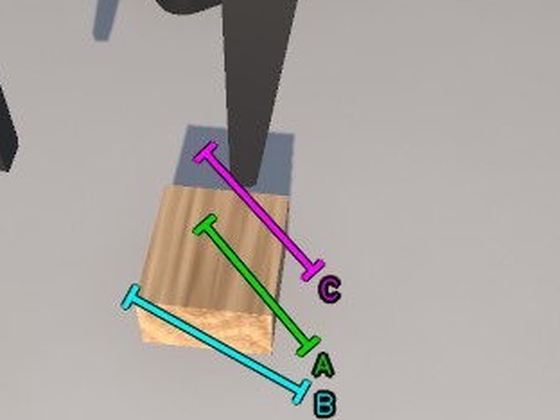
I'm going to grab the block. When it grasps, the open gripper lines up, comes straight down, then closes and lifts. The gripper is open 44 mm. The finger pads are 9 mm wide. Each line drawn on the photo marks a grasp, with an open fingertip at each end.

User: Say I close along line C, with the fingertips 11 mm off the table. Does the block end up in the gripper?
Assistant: No
